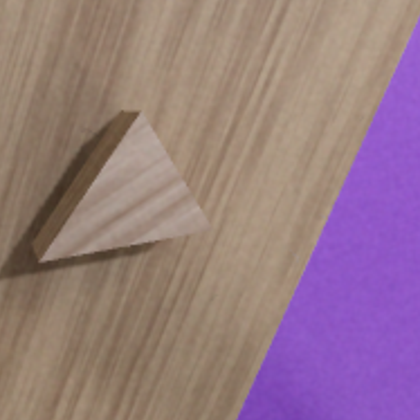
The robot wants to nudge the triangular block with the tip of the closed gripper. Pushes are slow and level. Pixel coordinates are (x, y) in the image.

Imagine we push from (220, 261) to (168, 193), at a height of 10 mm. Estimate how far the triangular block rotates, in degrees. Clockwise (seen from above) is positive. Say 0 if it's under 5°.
-36
